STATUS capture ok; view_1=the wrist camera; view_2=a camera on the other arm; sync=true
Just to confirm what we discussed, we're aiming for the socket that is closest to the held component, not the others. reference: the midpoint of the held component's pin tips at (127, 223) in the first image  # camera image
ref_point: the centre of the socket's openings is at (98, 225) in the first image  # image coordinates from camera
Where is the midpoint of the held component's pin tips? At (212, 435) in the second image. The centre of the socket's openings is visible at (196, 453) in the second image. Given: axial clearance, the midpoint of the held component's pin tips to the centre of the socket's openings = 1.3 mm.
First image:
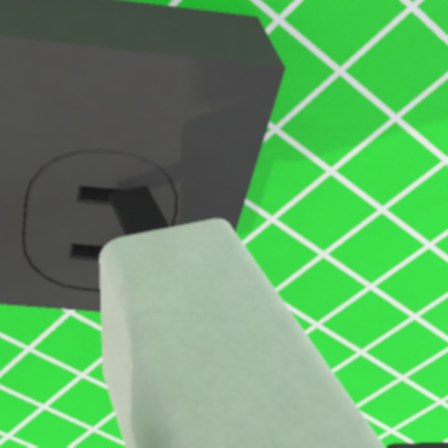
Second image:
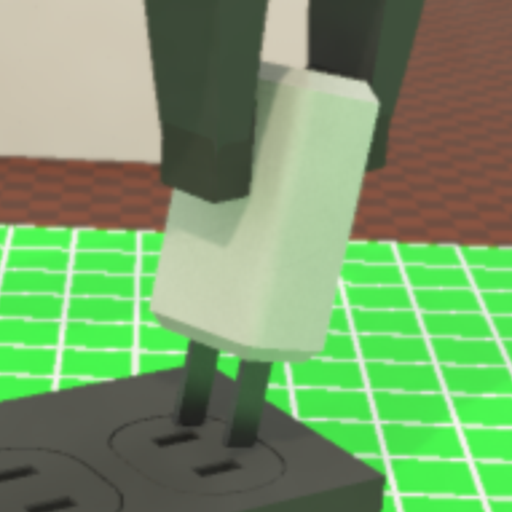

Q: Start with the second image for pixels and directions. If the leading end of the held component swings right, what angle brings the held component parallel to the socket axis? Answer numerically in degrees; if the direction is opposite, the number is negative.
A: 8

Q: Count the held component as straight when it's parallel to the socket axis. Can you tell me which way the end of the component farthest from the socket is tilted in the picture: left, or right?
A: Right

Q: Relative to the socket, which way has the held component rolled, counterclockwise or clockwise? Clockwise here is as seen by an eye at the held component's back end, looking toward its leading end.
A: counterclockwise

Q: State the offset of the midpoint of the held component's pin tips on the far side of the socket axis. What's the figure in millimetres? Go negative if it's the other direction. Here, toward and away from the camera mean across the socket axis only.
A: 4

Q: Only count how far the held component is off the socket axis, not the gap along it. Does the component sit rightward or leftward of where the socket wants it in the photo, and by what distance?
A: Rightward, 2 mm

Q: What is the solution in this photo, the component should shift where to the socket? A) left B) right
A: A

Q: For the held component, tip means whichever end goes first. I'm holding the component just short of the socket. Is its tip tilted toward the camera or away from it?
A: Toward the camera.
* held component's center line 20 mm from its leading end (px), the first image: (169, 312)
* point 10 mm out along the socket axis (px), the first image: (98, 270)
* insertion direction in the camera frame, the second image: [-0.05, 0.90, 0.43]
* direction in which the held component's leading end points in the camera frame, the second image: [-0.20, 0.95, 0.22]
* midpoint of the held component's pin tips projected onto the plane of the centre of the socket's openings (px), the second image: (211, 442)
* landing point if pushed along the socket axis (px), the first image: (127, 217)
